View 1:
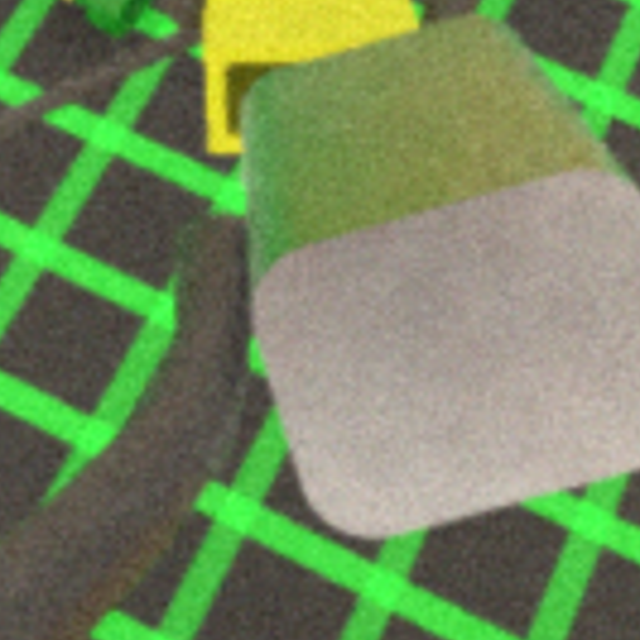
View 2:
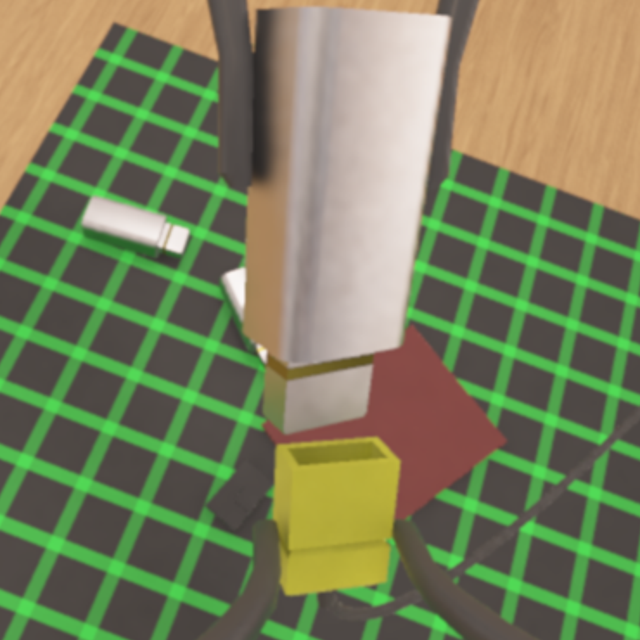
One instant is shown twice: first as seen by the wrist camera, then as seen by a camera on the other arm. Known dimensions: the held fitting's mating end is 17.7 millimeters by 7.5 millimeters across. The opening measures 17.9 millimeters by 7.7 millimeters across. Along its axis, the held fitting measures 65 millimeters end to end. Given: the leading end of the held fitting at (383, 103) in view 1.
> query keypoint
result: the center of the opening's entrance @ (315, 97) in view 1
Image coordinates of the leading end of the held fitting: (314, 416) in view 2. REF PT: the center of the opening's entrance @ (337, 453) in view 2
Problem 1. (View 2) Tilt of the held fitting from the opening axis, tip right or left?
Left

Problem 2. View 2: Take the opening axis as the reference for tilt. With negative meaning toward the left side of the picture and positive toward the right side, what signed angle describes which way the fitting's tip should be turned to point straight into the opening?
+1.6°

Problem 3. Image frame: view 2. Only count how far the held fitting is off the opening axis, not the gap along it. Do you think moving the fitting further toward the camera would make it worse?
Yes

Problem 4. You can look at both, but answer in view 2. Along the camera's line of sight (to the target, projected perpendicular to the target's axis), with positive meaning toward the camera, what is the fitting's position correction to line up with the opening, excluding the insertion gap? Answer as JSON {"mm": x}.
{"mm": -4.1}
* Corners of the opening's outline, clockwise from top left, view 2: (287, 448), (372, 441), (388, 457), (298, 465)
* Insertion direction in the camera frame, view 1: [0.03, -0.23, 0.97]
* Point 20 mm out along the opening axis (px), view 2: (345, 354)
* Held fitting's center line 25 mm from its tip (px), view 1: (410, 176)

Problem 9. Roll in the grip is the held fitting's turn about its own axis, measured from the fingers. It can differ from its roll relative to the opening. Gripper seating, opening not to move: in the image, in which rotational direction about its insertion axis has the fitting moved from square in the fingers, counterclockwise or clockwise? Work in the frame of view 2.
Counterclockwise

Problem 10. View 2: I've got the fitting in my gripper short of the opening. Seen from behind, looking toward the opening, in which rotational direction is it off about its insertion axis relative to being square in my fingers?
Counter-clockwise
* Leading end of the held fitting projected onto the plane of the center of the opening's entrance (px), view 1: (375, 74)

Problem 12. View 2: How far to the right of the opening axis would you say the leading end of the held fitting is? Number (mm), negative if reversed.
-4.7
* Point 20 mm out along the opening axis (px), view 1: (327, 169)

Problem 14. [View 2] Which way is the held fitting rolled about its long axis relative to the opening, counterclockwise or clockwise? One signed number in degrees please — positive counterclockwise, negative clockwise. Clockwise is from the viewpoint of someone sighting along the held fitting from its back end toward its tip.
14.5

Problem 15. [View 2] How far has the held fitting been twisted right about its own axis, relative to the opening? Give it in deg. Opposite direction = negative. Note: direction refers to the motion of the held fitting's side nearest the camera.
14.5
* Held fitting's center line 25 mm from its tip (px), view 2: (326, 285)

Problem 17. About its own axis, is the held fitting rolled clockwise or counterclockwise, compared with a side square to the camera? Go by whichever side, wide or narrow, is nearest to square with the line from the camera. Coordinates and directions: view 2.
Counterclockwise
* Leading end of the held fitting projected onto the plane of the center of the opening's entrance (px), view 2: (311, 460)

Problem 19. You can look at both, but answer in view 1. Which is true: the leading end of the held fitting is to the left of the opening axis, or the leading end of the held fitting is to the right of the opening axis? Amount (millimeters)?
6.2 mm right

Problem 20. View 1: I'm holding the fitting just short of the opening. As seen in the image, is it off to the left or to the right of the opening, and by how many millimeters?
To the right, 6.2 mm
